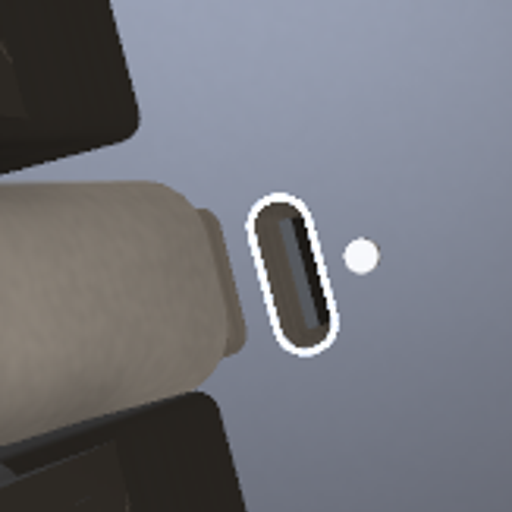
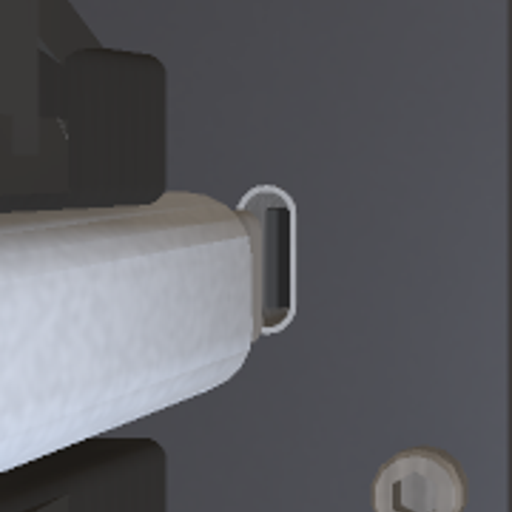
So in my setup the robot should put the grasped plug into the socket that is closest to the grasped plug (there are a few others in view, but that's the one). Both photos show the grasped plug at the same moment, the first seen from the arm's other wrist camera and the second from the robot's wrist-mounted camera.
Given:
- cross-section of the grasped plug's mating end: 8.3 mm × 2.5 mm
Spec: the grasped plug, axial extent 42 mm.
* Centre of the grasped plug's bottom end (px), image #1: [213, 281]
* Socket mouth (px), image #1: [293, 274]
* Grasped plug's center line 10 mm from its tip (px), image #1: [111, 296]
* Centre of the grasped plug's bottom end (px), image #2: [243, 277]
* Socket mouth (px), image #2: [266, 259]
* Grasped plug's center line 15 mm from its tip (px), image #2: [105, 311]
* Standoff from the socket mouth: 6.5 mm
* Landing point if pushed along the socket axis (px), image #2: [288, 269]
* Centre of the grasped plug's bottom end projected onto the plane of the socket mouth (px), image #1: [267, 270]

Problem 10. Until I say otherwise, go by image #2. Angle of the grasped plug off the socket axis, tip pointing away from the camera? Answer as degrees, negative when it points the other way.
-1

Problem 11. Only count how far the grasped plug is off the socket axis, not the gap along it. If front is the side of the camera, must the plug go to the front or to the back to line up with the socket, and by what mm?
To the back, 1.3 mm.

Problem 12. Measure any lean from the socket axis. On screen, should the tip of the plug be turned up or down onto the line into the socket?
down
